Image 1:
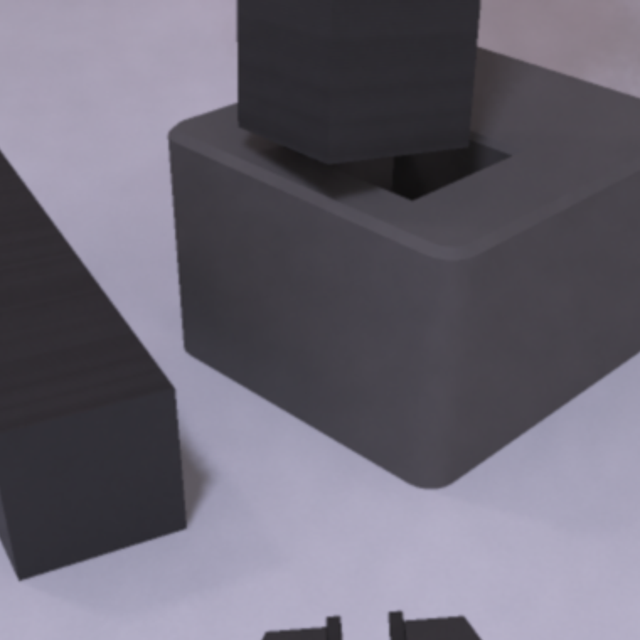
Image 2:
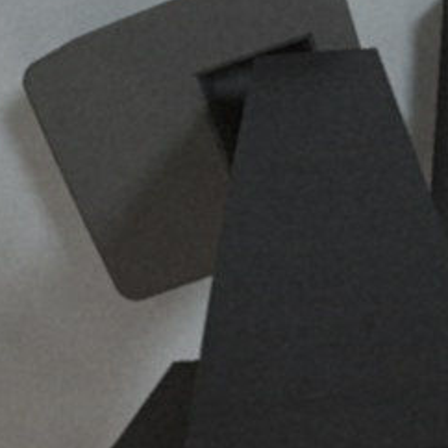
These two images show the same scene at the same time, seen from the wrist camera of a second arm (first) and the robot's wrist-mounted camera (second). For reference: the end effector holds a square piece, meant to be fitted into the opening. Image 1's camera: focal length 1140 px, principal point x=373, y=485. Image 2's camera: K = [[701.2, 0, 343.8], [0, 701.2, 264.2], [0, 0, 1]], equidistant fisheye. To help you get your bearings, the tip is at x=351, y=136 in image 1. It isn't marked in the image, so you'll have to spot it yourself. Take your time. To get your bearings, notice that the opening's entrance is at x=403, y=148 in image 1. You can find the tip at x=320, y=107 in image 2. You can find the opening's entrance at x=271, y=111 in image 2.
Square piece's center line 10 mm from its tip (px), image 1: x=354, y=65
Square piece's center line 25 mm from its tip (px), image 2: x=324, y=157
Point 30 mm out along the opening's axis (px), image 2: x=280, y=149
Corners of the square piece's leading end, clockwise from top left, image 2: x=255, y=56, x=376, y=47, x=381, y=156, x=267, y=165
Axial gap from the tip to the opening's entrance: 3.9 mm
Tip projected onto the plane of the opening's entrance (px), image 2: x=318, y=103
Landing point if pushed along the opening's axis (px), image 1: x=351, y=162
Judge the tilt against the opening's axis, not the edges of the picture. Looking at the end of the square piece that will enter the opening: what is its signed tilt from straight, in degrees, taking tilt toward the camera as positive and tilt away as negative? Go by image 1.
9°
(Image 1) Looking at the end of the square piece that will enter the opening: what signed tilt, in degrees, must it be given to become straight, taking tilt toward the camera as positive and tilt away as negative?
-9°
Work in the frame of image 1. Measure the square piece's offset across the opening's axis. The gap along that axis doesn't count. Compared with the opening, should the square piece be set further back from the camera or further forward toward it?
Further back
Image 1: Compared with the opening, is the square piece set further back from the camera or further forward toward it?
Further forward
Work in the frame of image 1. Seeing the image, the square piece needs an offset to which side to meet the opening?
The right
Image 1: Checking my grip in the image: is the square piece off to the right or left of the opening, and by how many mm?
Left, 7.8 mm
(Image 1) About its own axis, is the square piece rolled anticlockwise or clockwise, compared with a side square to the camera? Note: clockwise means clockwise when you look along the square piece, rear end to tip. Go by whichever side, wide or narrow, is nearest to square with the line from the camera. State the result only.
Anticlockwise
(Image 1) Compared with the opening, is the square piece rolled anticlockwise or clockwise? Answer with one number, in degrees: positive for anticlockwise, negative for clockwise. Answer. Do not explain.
-13
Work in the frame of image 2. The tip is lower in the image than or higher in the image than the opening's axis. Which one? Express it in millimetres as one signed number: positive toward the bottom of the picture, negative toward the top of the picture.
-1.2
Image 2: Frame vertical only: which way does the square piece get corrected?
Toward the bottom
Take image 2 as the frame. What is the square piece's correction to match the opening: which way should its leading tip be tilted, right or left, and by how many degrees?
Left, 5 degrees
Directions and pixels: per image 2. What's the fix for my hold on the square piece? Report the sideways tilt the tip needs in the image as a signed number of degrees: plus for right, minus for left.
-5°
